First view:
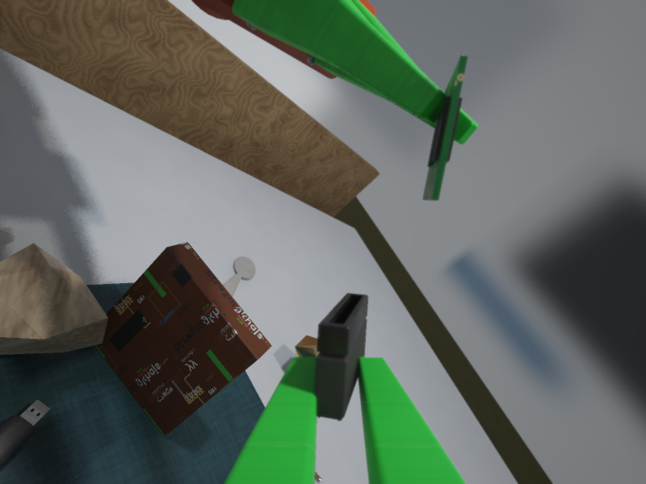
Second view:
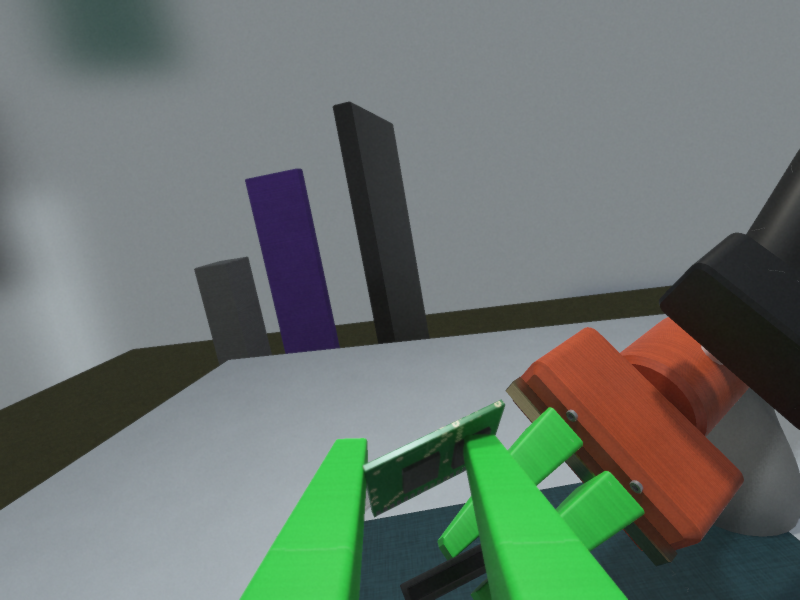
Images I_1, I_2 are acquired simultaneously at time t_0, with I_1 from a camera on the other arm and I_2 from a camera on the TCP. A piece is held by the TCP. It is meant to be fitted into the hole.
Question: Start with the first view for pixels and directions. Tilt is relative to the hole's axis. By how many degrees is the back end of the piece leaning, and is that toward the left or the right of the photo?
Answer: 7°, toward the right.

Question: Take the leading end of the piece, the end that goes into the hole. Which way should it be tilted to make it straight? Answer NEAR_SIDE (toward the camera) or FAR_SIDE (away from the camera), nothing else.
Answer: NEAR_SIDE

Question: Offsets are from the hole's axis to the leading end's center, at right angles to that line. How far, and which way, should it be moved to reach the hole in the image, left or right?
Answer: 21.2 mm left

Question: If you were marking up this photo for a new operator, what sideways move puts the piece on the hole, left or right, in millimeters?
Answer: Left, 21.2 mm
